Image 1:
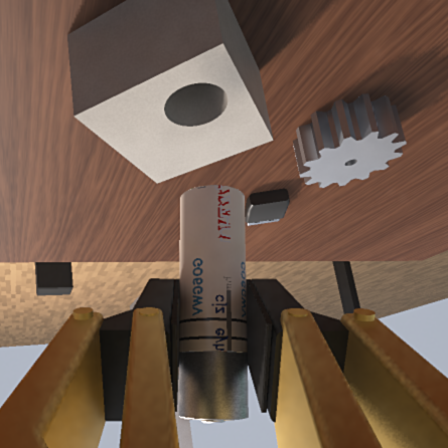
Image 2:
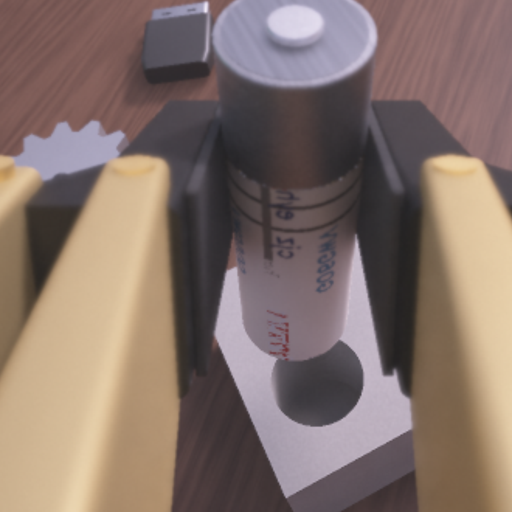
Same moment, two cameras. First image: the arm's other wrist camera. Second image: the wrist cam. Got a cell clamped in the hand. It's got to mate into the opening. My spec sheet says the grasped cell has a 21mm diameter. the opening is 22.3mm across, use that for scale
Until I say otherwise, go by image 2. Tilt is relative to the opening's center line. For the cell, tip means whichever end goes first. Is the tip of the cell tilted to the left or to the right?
The tip is tilted to the left.

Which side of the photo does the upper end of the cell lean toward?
The right.

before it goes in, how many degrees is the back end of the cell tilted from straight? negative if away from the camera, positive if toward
-2°

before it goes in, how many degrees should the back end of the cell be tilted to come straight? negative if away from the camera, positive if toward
+2°
